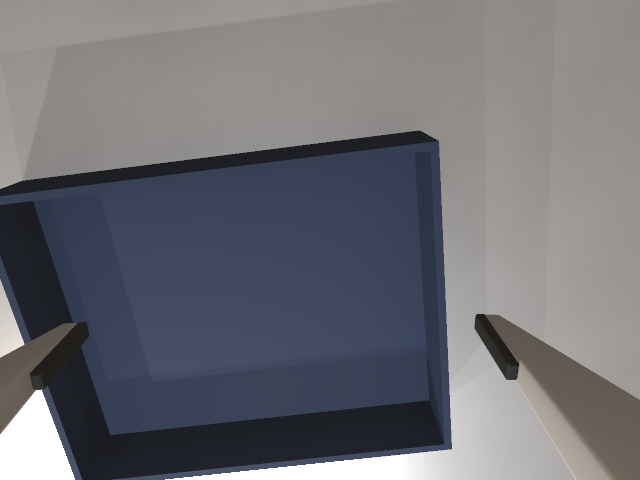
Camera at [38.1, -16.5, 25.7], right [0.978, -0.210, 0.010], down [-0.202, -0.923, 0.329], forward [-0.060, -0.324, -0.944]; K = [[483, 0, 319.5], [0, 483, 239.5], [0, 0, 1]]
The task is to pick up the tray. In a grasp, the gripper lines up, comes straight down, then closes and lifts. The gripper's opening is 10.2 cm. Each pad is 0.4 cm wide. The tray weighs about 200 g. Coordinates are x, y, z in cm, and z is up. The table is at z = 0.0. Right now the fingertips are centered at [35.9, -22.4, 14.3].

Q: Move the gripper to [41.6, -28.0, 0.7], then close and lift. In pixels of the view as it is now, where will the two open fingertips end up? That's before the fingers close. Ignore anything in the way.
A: [329, 272] and [511, 268]

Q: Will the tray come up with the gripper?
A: Yes.
